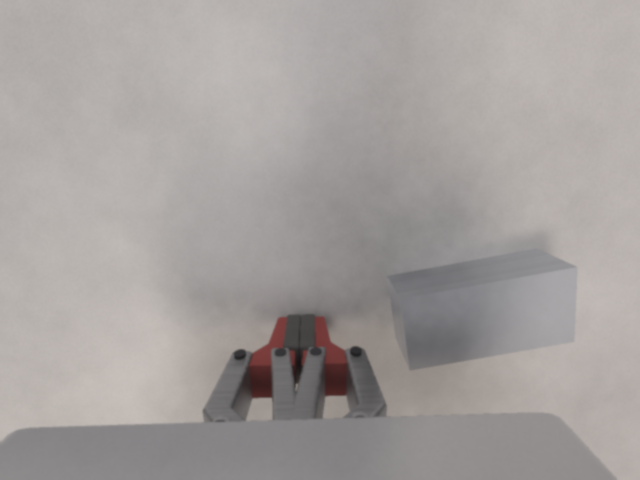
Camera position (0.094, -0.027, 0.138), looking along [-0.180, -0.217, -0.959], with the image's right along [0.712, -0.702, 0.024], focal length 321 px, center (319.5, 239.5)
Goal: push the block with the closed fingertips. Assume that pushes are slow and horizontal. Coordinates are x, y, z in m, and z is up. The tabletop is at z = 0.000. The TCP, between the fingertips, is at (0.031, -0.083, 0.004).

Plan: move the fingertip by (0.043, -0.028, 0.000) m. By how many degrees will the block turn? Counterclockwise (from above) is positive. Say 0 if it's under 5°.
0

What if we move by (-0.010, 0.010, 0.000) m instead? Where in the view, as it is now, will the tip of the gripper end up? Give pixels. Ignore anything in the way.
(271, 330)

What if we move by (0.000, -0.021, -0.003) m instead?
(332, 353)

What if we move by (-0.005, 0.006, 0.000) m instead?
(284, 330)

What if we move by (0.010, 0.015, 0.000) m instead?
(293, 296)
